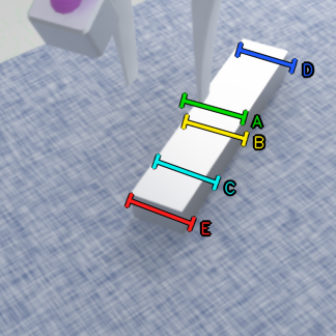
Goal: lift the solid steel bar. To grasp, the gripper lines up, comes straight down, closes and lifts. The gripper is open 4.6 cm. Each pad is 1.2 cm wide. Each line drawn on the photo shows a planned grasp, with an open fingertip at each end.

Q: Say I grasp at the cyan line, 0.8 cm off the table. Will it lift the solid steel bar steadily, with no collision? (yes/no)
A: no
